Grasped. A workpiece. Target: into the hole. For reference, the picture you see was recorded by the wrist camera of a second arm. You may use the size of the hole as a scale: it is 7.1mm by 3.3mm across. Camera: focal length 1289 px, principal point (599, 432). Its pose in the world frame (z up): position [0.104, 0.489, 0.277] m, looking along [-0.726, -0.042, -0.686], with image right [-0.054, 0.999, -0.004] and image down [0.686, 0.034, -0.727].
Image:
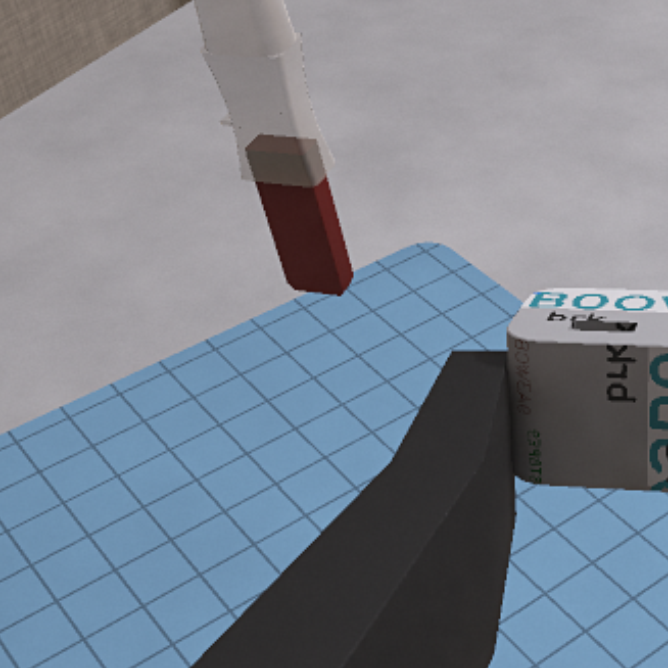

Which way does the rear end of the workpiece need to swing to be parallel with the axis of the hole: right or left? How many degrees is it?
6.8° right
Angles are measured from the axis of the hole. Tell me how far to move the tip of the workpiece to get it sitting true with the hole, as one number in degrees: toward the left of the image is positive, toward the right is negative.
6.8°
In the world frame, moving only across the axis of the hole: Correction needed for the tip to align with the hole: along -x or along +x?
+x
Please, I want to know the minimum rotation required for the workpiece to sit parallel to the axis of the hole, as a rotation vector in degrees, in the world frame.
[-3, -20, -2]
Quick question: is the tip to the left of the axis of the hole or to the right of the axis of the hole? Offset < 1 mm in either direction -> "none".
left
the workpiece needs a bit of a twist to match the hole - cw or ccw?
ccw
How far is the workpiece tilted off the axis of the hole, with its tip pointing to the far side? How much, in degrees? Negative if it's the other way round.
19.0
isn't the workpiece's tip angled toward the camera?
no
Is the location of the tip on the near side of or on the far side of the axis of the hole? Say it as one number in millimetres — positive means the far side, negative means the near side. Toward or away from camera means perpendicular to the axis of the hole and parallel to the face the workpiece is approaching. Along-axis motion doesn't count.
9.4
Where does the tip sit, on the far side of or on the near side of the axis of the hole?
far side
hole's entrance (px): (602, 326)
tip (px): (322, 285)
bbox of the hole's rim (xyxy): [567, 320, 637, 332]
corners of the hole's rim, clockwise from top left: (572, 320), (637, 322), (634, 332), (567, 329)
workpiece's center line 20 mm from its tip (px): (274, 123)
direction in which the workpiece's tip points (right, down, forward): [0.09, 0.73, 0.68]
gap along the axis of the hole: 3.1 mm
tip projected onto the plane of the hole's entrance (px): (325, 312)
